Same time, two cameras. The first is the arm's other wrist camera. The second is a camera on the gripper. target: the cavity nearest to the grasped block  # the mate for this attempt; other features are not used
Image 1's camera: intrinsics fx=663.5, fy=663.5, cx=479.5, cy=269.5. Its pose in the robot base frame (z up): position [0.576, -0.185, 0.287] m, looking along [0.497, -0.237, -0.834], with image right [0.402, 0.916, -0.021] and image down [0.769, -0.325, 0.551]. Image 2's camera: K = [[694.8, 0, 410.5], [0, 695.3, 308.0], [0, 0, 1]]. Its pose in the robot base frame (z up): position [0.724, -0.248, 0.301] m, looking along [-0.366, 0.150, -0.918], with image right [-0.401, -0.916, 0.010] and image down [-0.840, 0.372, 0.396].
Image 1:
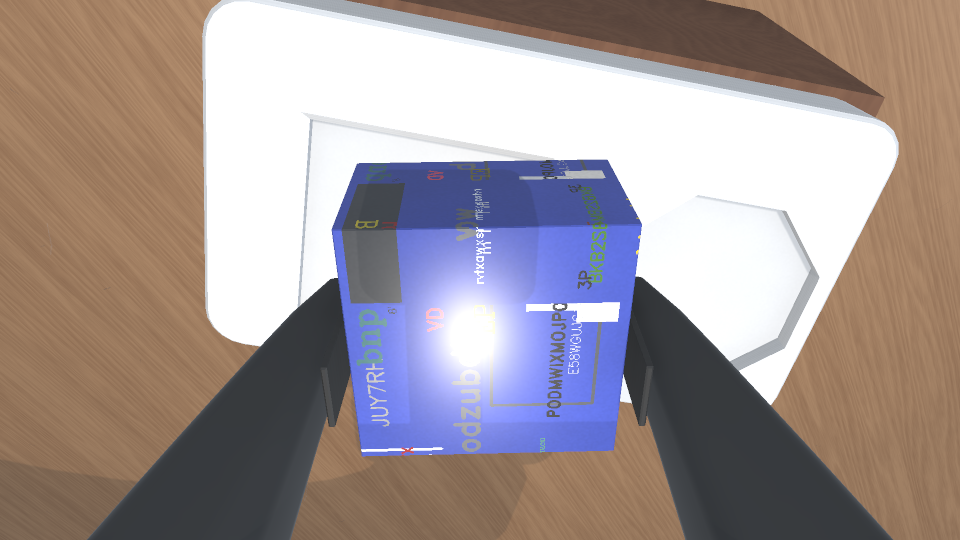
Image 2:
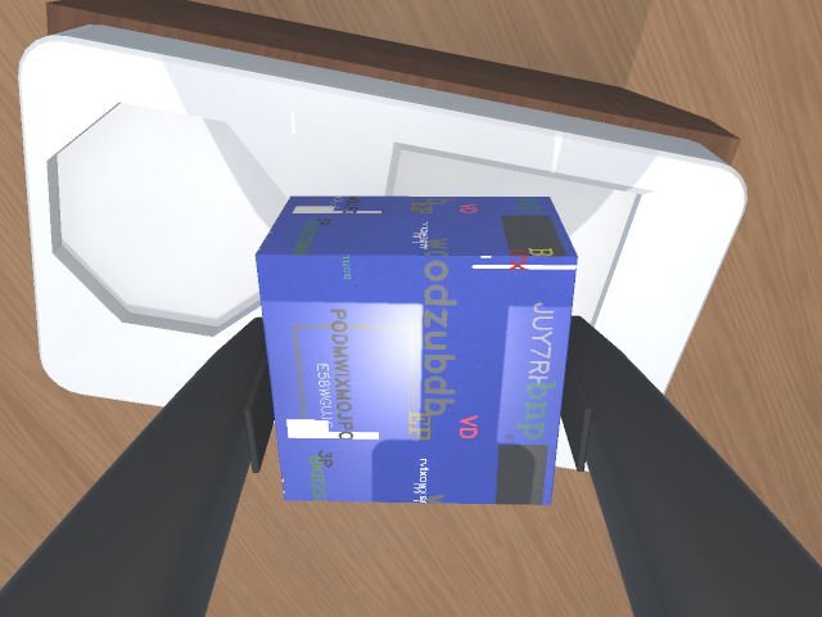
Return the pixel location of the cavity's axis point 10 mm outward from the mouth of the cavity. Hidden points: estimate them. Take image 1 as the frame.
(408, 265)

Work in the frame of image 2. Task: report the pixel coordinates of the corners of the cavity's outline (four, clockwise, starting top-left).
(400, 151), (644, 197), (572, 396), (362, 363)

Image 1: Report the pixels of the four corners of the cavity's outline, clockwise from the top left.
(308, 121), (545, 164), (498, 354), (295, 322)

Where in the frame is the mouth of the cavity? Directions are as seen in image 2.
(494, 285)

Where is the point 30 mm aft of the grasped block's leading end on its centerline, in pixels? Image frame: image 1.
(487, 338)

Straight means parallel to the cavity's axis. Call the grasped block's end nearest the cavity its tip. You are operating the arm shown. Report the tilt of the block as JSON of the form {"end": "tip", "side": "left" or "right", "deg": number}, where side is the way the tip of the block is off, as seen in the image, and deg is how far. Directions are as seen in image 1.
{"end": "tip", "side": "left", "deg": 2}

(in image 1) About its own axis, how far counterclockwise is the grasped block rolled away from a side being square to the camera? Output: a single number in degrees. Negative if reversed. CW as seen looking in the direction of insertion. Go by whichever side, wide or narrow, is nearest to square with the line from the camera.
-2

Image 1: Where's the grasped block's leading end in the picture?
(483, 269)

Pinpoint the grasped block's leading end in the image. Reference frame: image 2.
(419, 311)

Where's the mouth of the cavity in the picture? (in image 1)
(412, 248)

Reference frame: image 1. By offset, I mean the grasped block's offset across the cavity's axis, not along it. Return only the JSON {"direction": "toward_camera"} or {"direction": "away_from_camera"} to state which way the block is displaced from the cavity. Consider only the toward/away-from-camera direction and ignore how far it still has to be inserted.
{"direction": "toward_camera"}

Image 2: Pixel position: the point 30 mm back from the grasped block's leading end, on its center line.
(416, 378)

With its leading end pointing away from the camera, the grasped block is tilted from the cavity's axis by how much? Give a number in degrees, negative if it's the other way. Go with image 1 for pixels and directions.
-1

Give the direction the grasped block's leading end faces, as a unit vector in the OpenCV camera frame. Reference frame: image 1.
[-0.02, -0.50, 0.87]

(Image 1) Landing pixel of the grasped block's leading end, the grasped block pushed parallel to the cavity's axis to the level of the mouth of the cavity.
(483, 246)

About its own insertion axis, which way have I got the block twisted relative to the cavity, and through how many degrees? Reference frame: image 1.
Counterclockwise, through 11 degrees.

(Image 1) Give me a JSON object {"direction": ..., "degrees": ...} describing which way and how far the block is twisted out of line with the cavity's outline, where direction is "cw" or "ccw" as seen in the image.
{"direction": "ccw", "degrees": 11}

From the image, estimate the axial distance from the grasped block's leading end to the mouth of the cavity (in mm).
13 mm

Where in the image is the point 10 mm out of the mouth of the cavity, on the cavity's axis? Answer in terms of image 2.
(498, 303)

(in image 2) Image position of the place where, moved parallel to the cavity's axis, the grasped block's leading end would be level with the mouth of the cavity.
(419, 287)

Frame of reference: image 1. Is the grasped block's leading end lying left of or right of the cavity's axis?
right

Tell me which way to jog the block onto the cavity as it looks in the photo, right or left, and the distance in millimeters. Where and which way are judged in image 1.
Left, 19 millimeters

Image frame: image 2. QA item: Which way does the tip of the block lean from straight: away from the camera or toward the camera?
The tip leans 2° away from the camera.

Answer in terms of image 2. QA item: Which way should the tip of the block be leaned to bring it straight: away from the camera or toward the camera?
The tip should be leaned 2° toward the camera.
